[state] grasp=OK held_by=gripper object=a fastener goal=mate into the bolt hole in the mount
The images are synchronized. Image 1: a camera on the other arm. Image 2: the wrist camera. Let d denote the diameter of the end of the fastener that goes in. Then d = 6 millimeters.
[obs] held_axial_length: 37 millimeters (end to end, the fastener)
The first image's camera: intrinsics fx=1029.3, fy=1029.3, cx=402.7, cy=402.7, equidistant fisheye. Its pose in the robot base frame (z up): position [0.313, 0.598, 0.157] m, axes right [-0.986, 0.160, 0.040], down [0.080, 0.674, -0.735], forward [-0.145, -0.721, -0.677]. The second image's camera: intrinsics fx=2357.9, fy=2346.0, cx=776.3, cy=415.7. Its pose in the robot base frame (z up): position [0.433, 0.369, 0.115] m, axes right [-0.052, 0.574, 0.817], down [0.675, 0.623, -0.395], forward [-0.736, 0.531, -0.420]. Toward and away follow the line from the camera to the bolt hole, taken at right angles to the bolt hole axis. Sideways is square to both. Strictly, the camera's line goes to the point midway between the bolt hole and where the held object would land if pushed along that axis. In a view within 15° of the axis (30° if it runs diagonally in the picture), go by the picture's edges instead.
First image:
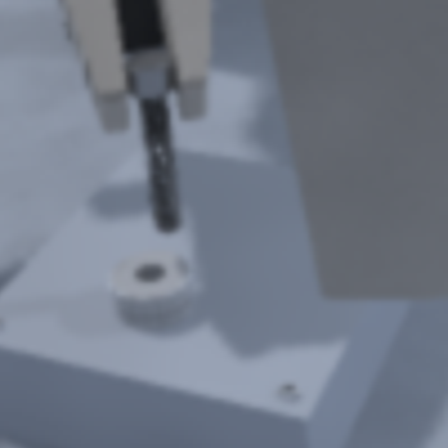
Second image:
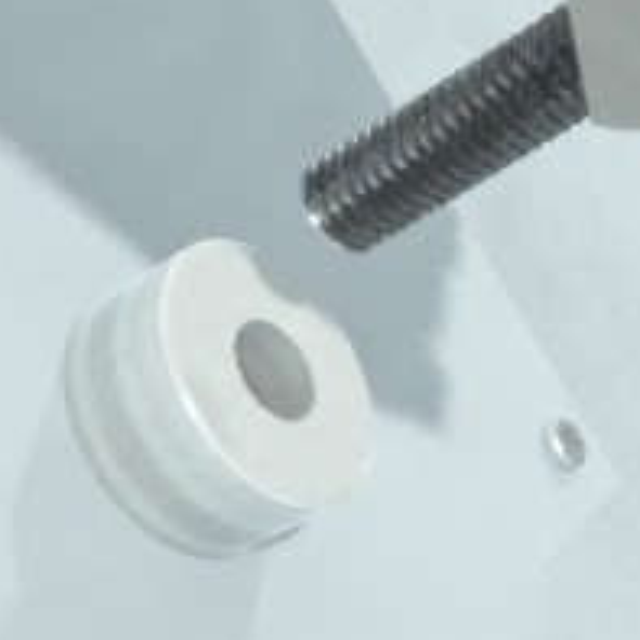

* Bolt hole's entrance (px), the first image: (150, 273)
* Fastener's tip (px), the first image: (169, 227)
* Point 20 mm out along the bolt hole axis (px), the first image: (139, 189)
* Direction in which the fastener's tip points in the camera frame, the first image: [-0.01, 0.76, 0.65]
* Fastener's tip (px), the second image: (334, 211)
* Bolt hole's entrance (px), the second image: (275, 370)
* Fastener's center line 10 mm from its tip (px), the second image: (463, 130)
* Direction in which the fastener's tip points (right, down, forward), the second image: [-0.79, 0.40, 0.46]
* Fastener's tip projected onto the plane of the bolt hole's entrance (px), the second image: (236, 268)
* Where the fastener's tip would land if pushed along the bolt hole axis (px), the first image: (172, 258)
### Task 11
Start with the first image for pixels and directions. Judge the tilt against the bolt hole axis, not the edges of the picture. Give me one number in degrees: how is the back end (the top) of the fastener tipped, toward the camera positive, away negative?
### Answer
-2°
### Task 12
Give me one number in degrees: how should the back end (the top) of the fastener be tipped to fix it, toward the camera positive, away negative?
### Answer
+2°
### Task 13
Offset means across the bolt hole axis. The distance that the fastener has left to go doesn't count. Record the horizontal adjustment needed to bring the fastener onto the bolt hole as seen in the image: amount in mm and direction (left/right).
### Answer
5.0 mm left
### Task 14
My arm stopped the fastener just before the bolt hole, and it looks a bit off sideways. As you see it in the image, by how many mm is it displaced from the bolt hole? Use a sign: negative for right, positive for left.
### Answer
-5.0 mm
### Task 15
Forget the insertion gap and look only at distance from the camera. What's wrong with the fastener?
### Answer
Too far from the camera.
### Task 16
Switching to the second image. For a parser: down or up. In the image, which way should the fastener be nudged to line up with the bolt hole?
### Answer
down
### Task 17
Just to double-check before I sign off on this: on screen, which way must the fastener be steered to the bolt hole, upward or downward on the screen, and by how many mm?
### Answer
Downward, 6.2 mm
